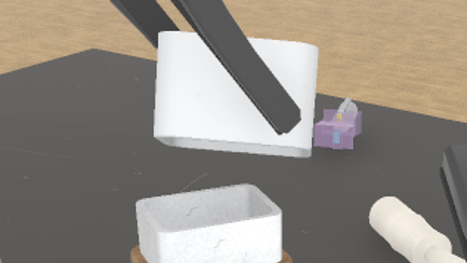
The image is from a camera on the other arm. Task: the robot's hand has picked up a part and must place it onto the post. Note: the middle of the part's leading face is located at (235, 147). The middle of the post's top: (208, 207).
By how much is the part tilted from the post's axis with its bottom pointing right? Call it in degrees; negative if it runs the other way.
-6.2

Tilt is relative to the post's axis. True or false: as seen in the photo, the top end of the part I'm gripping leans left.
False

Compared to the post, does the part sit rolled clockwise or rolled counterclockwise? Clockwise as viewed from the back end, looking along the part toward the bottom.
clockwise

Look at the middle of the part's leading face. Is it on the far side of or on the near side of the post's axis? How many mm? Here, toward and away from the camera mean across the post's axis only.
far side, 2.9 mm

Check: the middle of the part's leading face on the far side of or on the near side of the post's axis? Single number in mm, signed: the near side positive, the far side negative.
-2.9

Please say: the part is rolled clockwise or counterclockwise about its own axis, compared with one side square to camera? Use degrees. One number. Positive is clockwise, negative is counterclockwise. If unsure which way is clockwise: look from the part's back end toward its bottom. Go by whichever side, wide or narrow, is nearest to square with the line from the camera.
4.5

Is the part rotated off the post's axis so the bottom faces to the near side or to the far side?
near side

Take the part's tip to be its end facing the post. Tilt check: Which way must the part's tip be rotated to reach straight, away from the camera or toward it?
The tip must be rotated 23.8° away from the camera.

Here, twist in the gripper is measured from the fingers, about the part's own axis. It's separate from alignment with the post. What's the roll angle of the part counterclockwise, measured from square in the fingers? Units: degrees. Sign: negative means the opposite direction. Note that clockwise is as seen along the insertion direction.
-25.3

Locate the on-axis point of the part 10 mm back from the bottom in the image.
(237, 104)

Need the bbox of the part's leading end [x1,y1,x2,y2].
[149, 134, 311, 158]

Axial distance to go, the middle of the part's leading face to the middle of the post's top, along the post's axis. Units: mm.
14.0 mm

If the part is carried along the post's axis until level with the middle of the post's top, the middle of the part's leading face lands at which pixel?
(237, 201)

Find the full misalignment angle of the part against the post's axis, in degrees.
24.5°
